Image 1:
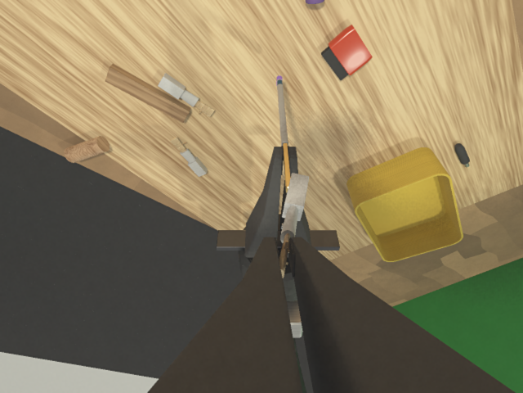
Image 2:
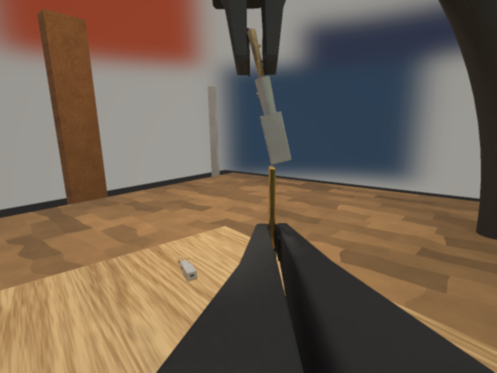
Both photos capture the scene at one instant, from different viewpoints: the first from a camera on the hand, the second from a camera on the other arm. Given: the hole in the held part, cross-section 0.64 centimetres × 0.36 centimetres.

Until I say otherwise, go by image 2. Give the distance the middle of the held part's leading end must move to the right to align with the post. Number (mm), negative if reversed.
-4

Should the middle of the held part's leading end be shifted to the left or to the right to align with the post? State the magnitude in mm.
Left, 4 mm

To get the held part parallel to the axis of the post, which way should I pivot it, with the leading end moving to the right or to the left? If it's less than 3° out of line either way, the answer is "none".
Left

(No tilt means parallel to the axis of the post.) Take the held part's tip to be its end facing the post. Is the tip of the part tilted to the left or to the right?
The tip is tilted to the right.

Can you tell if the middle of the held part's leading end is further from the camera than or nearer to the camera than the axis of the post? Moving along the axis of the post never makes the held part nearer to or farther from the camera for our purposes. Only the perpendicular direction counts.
Further

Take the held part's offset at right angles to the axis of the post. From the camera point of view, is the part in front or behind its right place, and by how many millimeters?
Behind, 10 mm

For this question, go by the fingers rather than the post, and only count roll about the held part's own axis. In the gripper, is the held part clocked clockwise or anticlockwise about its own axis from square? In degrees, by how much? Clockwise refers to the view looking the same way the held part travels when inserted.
Clockwise, 3.7°

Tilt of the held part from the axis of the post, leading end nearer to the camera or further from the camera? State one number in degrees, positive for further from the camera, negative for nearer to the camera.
-0.3
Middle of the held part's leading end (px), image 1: [298, 182]
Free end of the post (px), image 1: [288, 190]
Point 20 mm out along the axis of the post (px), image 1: [290, 216]
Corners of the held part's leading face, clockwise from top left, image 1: [291, 172], [309, 176], [305, 191], [288, 187]
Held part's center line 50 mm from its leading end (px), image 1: [284, 253]
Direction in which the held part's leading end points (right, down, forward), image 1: [0.22, -0.72, 0.66]
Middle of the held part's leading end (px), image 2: [280, 160]
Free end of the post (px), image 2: [272, 166]
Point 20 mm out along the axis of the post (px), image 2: [272, 124]
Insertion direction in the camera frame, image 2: [0.02, 0.96, 0.27]
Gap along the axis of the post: 1 mm
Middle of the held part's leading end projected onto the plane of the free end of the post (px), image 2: [280, 162]
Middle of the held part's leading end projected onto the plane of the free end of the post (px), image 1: [298, 180]
